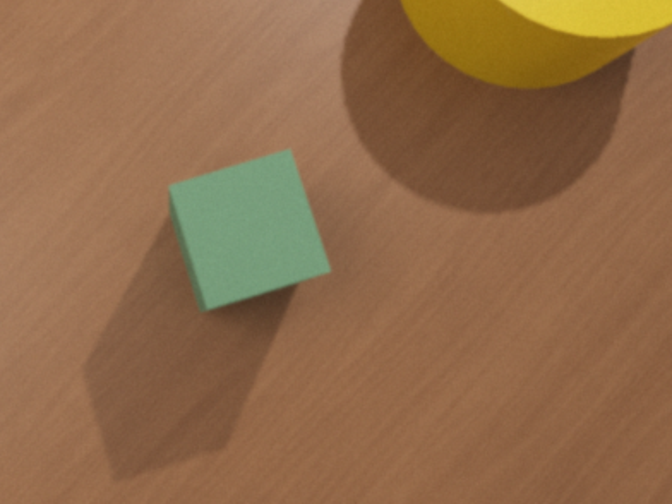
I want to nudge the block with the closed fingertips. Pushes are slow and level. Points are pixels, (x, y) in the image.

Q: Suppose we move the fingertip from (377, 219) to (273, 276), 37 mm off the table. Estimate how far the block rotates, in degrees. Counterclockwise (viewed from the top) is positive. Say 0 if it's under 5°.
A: -26
